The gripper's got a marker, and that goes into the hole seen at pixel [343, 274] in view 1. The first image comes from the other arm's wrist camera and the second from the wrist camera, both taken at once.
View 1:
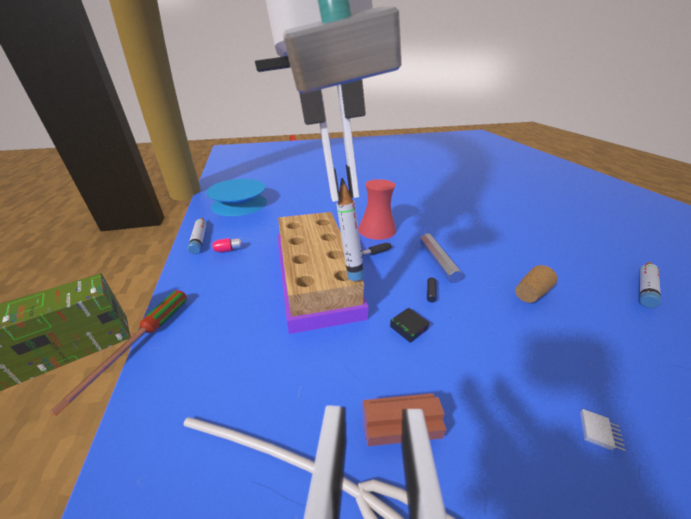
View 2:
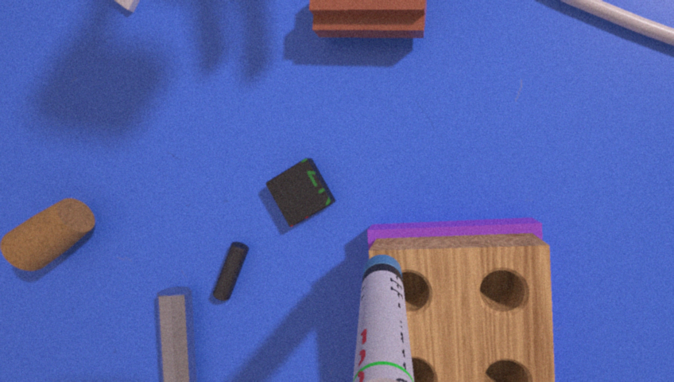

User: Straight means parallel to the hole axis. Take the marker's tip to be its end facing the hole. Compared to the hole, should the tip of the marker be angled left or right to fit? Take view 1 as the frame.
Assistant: Left.

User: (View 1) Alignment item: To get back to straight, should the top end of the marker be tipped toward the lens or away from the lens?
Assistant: The top end should be tipped 9° toward the lens.

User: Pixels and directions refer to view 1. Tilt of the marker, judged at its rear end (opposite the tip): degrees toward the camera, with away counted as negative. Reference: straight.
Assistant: -9°

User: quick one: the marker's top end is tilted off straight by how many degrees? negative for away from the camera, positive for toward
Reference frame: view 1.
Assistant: -9°

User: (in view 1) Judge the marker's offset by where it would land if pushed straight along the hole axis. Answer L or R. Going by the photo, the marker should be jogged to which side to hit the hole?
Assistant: L

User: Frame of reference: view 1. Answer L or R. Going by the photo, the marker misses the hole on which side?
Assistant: R

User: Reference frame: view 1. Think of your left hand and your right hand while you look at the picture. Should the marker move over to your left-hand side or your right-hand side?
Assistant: It should move over to the left-hand side.

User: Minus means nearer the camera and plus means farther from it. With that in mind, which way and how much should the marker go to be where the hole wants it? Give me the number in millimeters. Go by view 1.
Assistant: +7.3 mm

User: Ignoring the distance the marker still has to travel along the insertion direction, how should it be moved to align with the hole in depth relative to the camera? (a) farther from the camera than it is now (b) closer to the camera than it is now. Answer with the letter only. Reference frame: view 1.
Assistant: a

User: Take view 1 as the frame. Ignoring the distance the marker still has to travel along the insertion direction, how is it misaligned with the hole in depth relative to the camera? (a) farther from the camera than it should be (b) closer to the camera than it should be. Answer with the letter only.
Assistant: b
